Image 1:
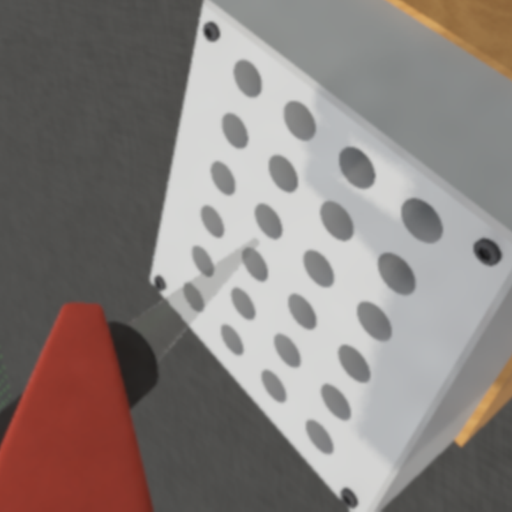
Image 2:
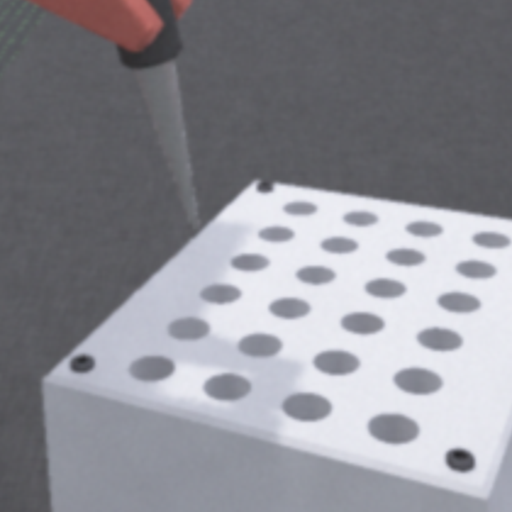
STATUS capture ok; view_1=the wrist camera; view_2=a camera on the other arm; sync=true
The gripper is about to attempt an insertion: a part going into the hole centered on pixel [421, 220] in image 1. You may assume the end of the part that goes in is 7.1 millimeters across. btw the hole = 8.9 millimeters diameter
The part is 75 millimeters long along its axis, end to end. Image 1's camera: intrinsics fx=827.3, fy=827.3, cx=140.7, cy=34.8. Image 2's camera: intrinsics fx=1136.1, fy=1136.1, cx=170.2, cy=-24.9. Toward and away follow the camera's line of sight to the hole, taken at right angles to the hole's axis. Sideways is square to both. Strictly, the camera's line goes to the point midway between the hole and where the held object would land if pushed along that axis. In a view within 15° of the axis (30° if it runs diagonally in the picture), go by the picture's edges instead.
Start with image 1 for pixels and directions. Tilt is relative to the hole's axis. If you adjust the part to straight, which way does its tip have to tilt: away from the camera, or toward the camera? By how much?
Toward the camera, 7 degrees
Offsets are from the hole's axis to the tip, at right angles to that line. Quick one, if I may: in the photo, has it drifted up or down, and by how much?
Up, 11.9 mm
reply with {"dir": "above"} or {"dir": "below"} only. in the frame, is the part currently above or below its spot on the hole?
{"dir": "above"}
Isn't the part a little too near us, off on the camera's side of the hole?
No
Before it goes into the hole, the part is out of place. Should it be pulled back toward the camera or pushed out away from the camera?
Pulled back
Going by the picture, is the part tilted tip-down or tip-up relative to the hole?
tip-up
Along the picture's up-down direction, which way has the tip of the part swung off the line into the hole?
Upward
